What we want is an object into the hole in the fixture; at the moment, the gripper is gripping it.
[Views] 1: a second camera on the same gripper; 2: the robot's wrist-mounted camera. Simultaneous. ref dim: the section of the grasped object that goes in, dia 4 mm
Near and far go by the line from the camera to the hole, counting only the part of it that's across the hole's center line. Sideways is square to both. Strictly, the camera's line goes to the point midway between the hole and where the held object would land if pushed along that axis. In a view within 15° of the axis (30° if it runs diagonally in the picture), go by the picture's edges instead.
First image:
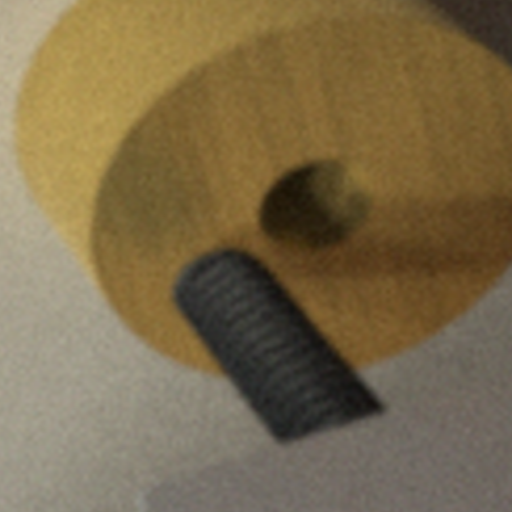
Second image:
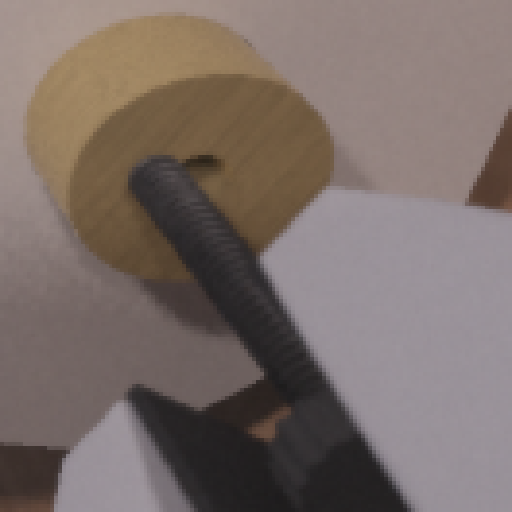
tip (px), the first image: (218, 284)
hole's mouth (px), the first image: (315, 206)
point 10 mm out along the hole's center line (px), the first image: (440, 343)
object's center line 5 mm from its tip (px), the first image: (274, 354)
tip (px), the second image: (154, 175)
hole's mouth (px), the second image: (198, 181)
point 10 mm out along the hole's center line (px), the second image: (269, 268)
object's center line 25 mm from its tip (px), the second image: (357, 439)
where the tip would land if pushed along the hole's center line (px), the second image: (138, 155)
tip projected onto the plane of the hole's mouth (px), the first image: (191, 250)

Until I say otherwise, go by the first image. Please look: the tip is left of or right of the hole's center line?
left

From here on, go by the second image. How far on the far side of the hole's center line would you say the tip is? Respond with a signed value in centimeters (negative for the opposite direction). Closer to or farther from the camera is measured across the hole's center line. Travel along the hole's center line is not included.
-0.48
